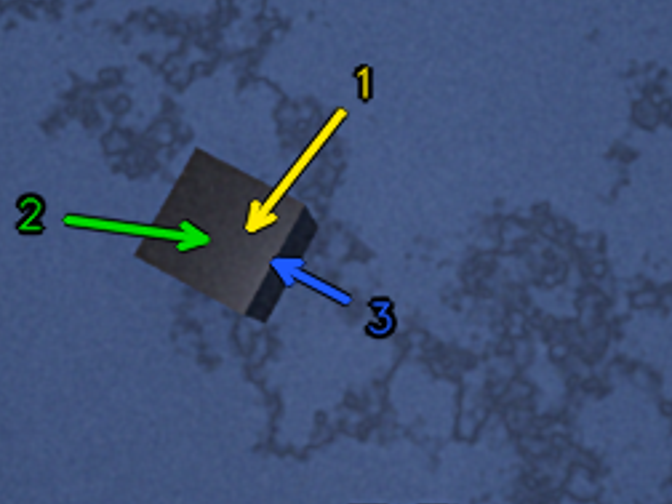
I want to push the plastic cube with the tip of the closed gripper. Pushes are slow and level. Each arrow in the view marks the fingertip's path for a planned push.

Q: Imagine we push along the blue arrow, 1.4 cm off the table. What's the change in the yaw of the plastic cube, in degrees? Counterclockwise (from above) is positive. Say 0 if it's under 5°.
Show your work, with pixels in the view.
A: The push goes from (346, 300) to (275, 262).
In the view, it goes mostly left.
The center of mass is at (233, 240). Projected to the push's height, it's at (236, 243).
The push's line passes through the center of mass.
Pushing left, through the center of mass, slides it with almost no turn.
Answer: 0
